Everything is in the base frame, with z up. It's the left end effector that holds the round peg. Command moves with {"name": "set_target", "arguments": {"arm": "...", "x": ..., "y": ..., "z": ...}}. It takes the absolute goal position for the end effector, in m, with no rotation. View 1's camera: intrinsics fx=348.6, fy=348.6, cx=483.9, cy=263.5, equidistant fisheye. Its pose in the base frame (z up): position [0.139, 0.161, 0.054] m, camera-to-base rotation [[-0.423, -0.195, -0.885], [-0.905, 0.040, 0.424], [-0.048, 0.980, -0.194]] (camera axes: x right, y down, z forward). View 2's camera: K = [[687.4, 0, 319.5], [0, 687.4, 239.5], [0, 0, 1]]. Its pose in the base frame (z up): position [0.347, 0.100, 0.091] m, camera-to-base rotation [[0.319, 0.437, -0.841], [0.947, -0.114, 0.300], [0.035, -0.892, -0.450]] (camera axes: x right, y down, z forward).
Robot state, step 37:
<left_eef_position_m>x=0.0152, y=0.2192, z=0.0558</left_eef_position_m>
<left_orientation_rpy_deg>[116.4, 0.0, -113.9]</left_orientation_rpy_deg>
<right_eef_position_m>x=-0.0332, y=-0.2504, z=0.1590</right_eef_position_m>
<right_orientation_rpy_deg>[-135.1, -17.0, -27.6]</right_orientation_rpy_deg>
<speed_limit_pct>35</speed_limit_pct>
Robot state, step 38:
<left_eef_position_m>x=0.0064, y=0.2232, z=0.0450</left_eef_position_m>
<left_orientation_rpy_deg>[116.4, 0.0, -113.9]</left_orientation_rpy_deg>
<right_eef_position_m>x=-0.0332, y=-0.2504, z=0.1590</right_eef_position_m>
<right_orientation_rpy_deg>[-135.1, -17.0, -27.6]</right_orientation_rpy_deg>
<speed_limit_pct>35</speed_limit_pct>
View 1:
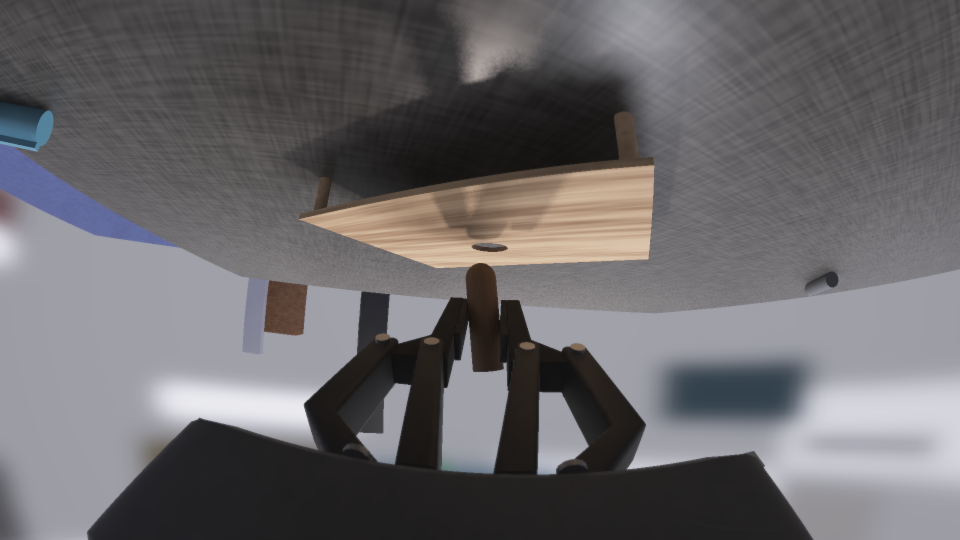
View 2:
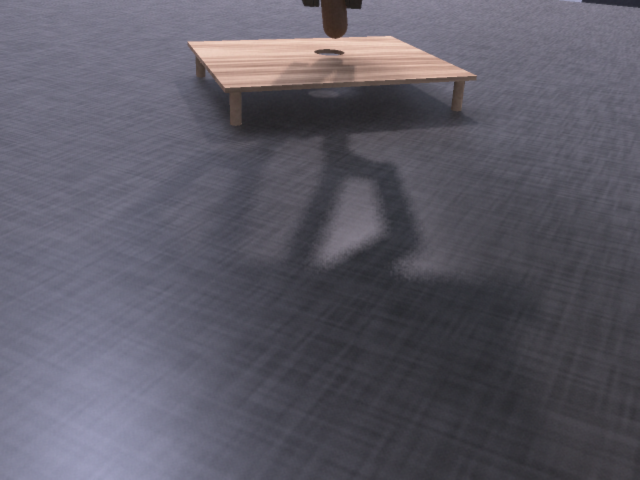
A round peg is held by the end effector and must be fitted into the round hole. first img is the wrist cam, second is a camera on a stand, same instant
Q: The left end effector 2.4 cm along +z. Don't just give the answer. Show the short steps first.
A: Now at x=0.0064, y=0.2232, z=0.0450
Move by x=0.0000, y=0.0000, z=0.0240
x: 0.0064 + 0.0000 = 0.0064
y: 0.2232 + 0.0000 = 0.2232
z: 0.0450 + 0.0240 = 0.0690
Answer: {"name": "set_target", "arguments": {"arm": "left", "x": 0.0064, "y": 0.2232, "z": 0.0690}}

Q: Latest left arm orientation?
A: [116.4, 0.0, -113.9]
